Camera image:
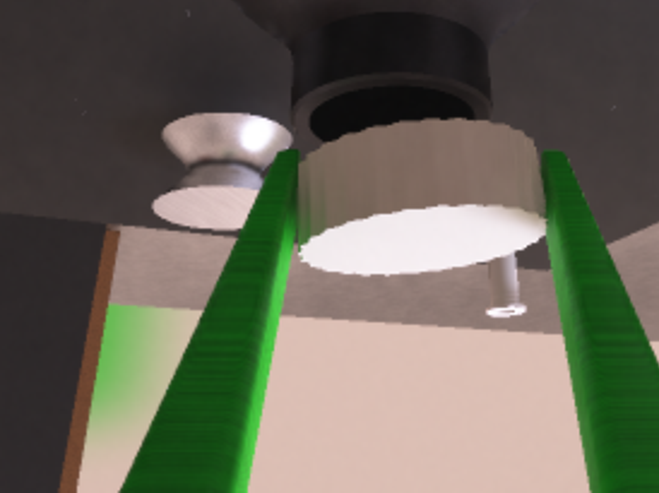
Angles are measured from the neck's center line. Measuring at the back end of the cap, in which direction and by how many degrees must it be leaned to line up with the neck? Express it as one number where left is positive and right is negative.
+3°

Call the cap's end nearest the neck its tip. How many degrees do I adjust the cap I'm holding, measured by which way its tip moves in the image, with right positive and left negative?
3°

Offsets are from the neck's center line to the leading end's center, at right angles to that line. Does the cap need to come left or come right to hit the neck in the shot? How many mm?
Left, 4 mm

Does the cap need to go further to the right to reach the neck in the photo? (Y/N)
N

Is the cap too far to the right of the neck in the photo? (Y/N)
Y

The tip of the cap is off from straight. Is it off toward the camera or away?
toward

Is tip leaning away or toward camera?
toward
